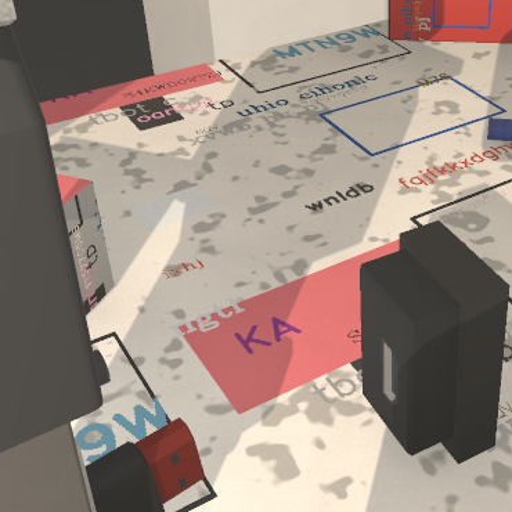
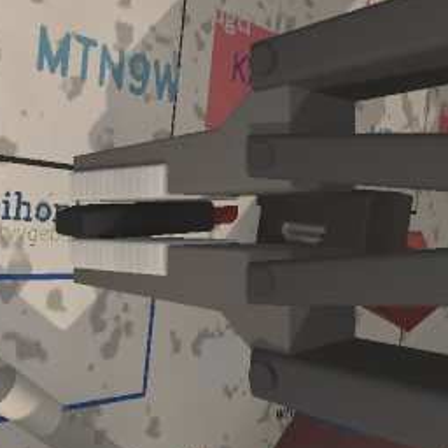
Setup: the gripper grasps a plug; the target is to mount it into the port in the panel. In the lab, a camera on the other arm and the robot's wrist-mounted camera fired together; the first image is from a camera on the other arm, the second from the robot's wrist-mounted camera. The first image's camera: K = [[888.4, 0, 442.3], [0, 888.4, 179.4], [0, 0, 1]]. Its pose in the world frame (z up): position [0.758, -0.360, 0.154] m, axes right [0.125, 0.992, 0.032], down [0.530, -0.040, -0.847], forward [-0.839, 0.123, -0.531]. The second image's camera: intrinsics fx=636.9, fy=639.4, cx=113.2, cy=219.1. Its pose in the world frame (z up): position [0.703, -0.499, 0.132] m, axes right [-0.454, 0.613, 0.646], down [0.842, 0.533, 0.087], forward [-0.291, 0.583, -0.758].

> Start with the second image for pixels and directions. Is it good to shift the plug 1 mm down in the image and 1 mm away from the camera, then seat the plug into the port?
No. Swing the plug's rear end 10 deg up in the image and 3 deg towards the camera, pivoting on its leading end. Turn it 5 deg clockwise, as seen from its rear end. Then make that move, and push it straight in.
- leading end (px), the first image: (194, 450)
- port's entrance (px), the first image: (389, 374)
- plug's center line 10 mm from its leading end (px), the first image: (143, 481)
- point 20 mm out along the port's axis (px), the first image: (300, 412)
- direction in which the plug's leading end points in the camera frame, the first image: [0.74, -0.38, 0.55]
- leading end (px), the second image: (218, 214)
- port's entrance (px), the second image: (302, 232)
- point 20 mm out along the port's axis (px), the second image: (263, 225)
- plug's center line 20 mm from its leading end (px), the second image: (160, 217)
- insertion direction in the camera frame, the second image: [0.75, 0.12, 0.65]
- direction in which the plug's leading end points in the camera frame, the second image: [0.80, -0.04, 0.60]
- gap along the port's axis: 41 mm
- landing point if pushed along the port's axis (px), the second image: (305, 231)
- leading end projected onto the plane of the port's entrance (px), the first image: (388, 369)
